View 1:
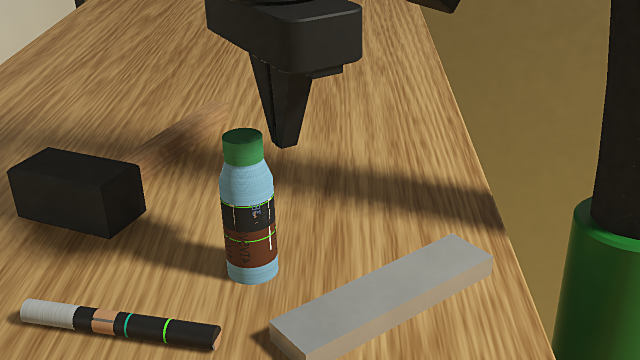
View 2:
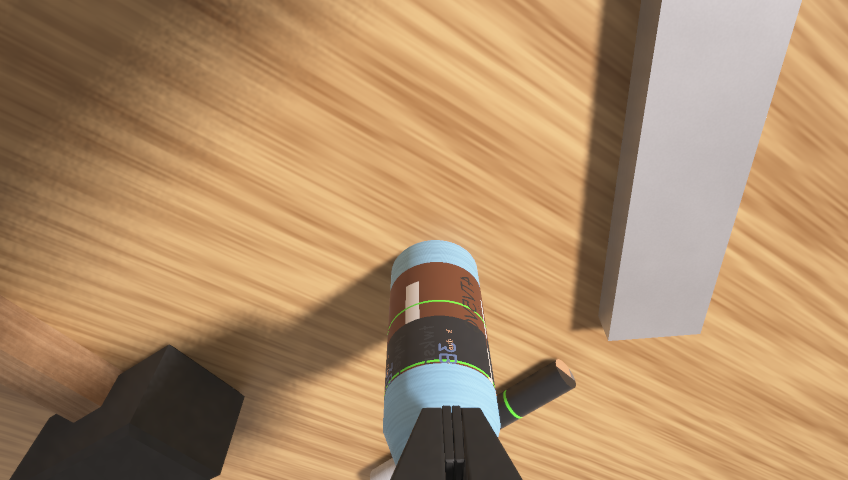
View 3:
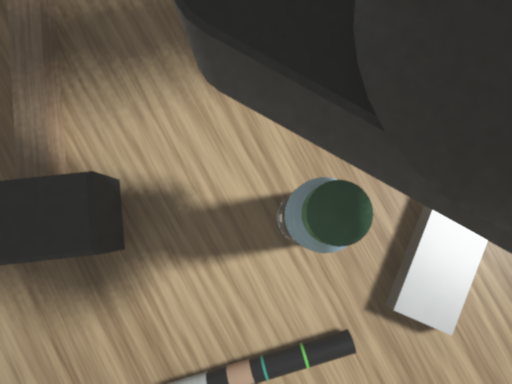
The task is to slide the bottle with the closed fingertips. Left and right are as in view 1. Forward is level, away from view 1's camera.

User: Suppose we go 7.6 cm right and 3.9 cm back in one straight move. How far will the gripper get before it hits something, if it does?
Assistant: All the way
